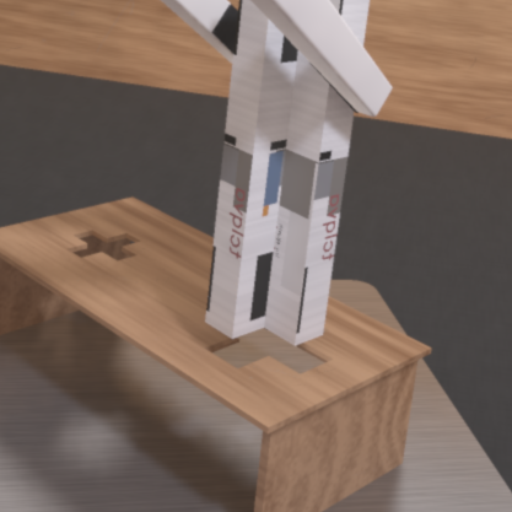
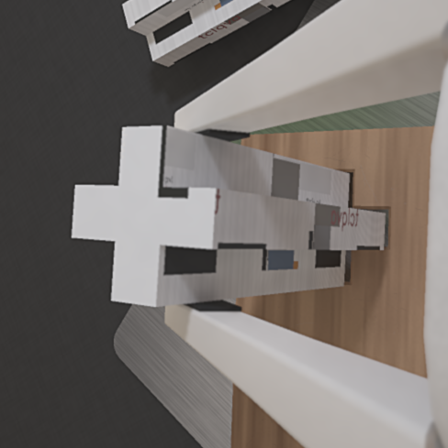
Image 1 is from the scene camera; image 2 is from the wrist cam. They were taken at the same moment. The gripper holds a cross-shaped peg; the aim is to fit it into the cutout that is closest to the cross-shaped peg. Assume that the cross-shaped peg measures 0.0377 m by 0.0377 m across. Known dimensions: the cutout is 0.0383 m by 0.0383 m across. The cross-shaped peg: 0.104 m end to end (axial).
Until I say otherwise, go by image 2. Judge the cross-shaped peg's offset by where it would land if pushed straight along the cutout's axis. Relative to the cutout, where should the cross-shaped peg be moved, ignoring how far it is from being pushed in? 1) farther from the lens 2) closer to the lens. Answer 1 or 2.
1
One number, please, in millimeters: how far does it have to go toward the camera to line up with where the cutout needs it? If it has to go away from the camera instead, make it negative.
-2.1 mm
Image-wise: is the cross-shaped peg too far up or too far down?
Too far down
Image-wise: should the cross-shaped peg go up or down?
Up
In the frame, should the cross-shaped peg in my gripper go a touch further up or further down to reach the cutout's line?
up
